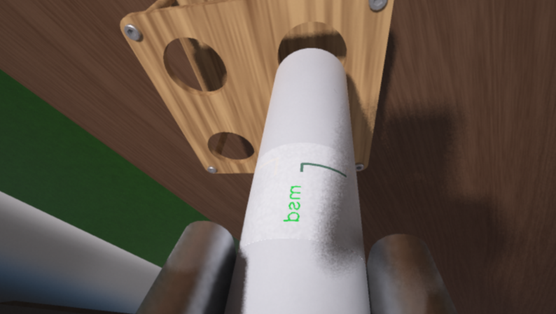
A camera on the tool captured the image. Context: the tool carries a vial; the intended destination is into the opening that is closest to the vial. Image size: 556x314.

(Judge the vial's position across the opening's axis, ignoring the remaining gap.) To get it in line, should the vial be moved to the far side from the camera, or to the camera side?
To the far side from the camera, 0.7 mm.
